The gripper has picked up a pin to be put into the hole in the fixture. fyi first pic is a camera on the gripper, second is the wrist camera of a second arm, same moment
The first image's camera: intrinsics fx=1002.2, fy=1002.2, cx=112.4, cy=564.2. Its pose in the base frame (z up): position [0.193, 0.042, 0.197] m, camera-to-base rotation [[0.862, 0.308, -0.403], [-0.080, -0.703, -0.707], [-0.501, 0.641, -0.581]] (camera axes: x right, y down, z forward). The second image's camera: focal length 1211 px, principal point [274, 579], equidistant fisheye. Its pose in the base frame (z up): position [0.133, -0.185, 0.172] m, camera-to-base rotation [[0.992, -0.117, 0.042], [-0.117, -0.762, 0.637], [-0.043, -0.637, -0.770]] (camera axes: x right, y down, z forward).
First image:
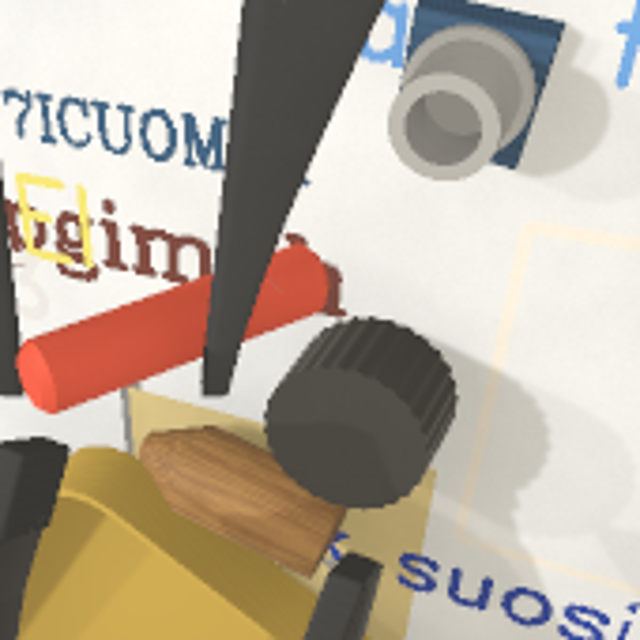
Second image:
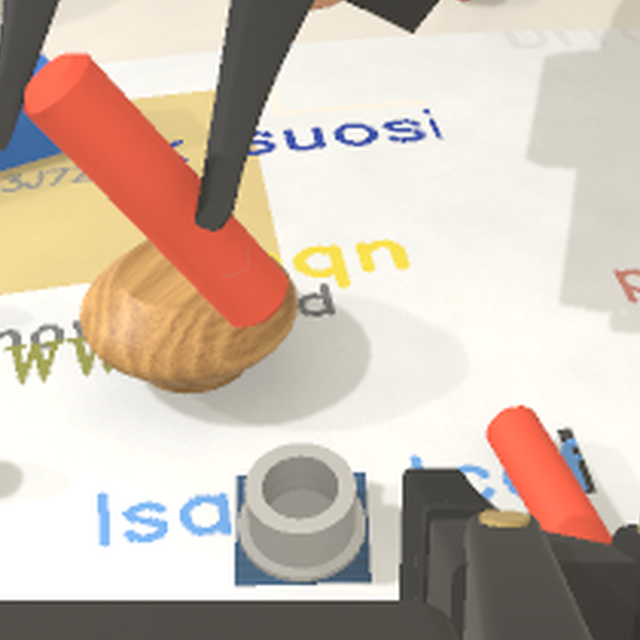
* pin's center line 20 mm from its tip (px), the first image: [204, 316]
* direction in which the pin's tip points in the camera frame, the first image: [0.88, -0.39, 0.29]
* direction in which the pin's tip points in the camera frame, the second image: [0.56, 0.48, 0.68]
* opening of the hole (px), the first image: [442, 129]
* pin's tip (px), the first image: [313, 276]
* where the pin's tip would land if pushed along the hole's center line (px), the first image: [419, 120]
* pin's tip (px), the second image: [263, 305]
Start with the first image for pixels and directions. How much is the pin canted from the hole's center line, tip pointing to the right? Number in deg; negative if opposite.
31
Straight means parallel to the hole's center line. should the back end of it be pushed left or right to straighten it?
right
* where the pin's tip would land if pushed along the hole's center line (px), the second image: [276, 485]
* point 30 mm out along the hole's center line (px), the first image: [378, 226]
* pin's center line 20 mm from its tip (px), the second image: [183, 218]
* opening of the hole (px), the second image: [300, 487]
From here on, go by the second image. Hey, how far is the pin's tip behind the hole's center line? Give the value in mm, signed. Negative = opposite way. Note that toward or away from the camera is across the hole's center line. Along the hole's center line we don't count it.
1
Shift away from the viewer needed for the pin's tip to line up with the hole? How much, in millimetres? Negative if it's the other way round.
-1
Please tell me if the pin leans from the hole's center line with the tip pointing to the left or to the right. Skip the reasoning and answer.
right
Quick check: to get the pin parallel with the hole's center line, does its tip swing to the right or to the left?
left
